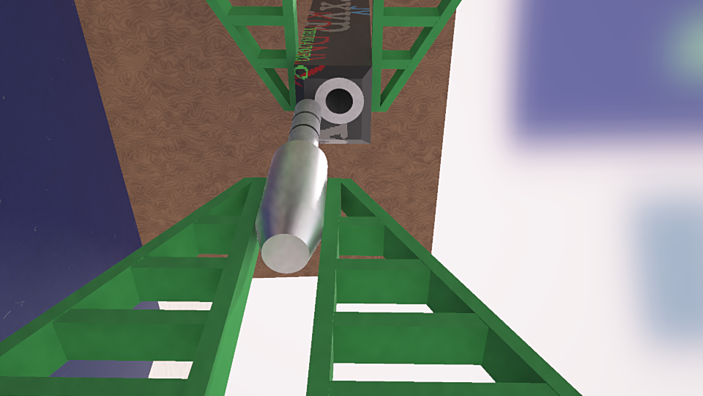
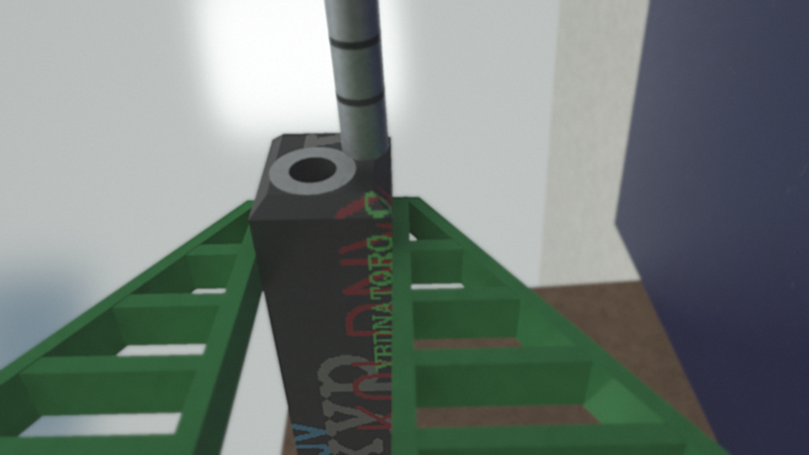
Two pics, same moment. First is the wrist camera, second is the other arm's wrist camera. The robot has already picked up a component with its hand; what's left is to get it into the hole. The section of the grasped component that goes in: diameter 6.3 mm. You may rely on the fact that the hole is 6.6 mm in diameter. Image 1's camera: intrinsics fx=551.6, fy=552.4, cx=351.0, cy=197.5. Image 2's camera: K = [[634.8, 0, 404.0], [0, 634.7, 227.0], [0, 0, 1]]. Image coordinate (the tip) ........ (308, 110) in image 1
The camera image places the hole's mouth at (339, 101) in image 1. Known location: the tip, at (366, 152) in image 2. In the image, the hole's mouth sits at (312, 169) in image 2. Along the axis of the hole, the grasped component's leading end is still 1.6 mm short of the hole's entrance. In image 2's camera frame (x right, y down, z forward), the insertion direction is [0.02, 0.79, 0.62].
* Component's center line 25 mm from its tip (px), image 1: (301, 154)
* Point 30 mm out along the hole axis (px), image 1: (334, 164)
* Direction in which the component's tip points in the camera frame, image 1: [-0.01, -0.49, 0.87]
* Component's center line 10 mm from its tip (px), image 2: (359, 86)
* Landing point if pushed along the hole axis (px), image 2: (366, 162)
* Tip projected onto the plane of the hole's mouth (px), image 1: (308, 107)

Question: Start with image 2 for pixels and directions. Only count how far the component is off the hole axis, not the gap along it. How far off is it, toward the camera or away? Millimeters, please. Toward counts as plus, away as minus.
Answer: -1 mm

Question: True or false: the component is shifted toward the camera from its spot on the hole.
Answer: False

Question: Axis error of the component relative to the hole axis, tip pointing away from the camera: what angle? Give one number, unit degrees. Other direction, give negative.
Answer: 3.8

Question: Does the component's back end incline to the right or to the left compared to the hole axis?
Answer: Left

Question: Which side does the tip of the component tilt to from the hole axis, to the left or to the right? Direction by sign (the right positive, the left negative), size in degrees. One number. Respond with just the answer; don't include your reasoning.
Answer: 1.9

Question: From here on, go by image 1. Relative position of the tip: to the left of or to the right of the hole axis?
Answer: Left
